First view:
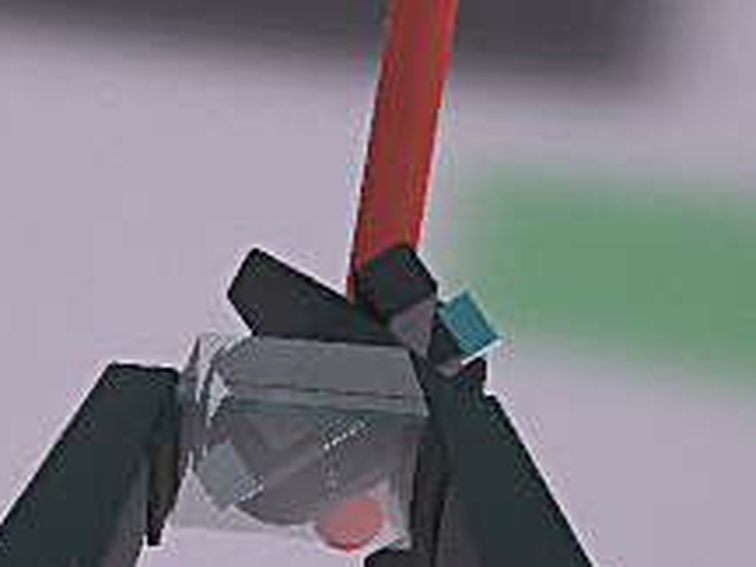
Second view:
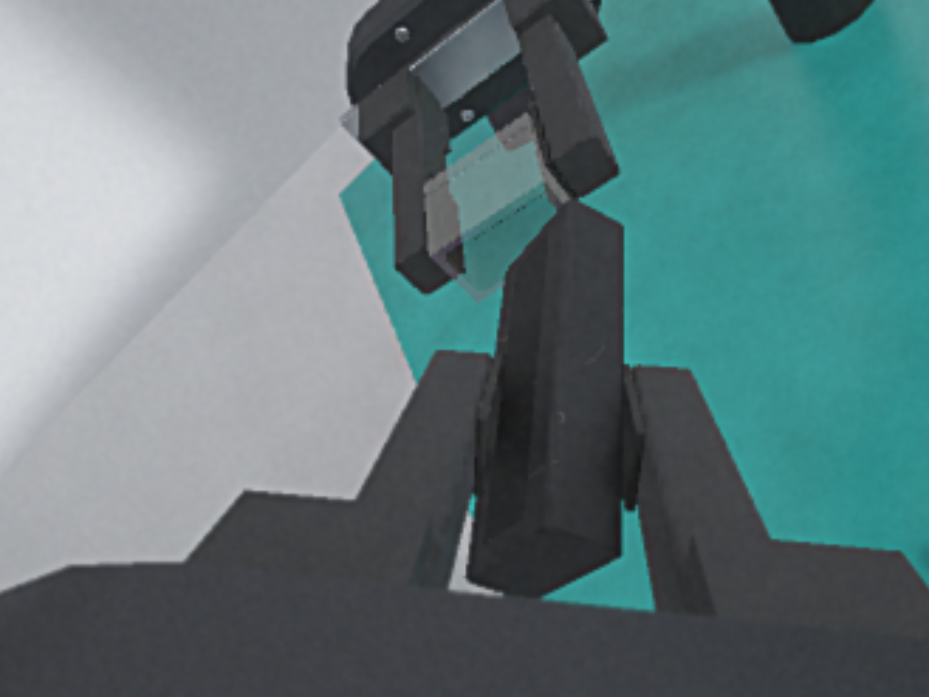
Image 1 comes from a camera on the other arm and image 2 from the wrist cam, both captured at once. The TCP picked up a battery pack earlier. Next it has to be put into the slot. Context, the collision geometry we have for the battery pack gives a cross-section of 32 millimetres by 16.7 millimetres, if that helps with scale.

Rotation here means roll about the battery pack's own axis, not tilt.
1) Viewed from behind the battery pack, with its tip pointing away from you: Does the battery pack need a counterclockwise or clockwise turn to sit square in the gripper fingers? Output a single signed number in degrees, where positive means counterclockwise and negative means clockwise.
29.7
